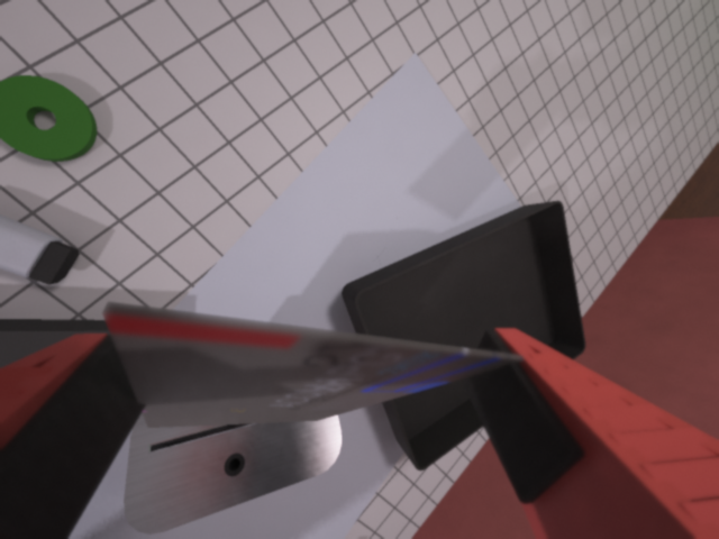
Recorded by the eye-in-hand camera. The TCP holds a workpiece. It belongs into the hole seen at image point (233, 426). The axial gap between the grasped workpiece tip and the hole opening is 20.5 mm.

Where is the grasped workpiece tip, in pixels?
[244, 422]
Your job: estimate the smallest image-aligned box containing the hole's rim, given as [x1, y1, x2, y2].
[150, 404, 302, 451]
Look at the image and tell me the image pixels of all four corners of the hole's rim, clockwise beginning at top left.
[151, 445], [301, 404], [302, 409], [150, 451]
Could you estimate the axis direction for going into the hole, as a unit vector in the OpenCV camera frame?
[-0.25, 0.49, 0.83]
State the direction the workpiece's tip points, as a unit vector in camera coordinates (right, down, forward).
[-0.51, 0.51, 0.69]
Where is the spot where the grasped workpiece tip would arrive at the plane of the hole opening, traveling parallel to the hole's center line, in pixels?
[249, 423]
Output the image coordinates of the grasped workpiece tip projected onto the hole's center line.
[224, 425]
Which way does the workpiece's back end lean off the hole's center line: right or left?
Right
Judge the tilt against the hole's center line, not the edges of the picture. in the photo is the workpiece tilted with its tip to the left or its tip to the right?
left
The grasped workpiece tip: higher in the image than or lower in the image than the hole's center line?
Higher
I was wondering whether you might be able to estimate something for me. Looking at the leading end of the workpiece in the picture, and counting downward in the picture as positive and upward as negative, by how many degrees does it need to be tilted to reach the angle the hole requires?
-5°
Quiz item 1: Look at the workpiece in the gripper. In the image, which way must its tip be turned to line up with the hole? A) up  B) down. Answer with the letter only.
A
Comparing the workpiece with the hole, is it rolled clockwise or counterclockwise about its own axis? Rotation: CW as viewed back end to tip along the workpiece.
Clockwise
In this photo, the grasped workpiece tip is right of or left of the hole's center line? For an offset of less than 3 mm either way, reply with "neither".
Right
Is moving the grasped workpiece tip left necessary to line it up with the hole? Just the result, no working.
Yes
